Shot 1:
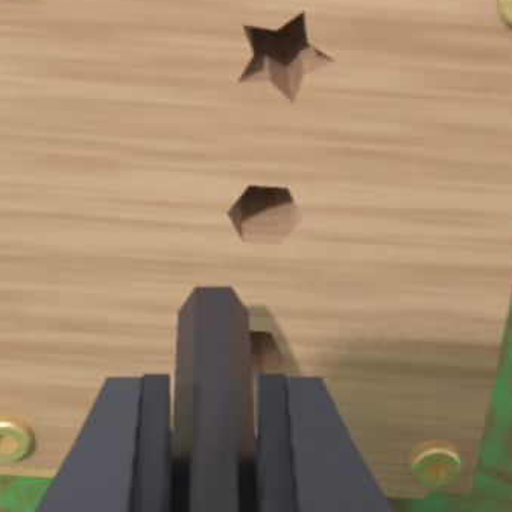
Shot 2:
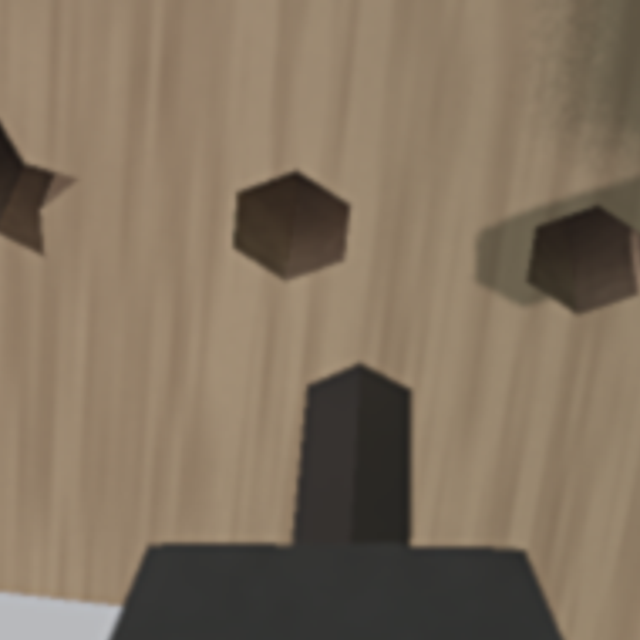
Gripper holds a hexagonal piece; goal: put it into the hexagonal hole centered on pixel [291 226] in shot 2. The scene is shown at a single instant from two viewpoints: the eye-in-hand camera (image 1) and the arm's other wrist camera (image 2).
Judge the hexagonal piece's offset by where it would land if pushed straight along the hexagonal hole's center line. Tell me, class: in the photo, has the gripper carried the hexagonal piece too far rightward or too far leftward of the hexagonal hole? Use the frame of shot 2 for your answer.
It has carried it too far rightward.
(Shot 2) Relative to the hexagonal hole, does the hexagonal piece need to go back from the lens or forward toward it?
Forward toward the lens, 5 mm.
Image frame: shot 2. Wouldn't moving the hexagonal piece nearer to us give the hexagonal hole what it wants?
Yes
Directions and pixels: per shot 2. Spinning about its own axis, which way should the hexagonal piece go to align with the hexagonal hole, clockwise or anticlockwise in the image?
It should go clockwise.
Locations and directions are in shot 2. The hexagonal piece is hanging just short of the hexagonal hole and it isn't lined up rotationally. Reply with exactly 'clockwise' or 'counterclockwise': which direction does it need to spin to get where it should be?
clockwise
